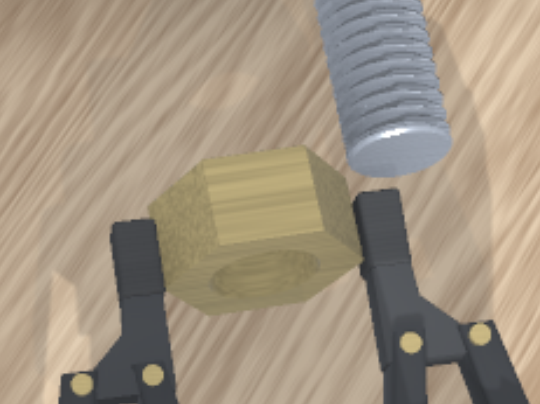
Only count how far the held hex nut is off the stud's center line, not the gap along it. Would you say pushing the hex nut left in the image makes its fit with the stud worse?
Yes
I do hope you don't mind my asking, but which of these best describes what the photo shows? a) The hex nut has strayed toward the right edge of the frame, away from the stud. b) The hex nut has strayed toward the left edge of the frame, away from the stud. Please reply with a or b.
b
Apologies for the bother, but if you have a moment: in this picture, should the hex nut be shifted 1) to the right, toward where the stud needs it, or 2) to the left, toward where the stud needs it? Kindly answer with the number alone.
1
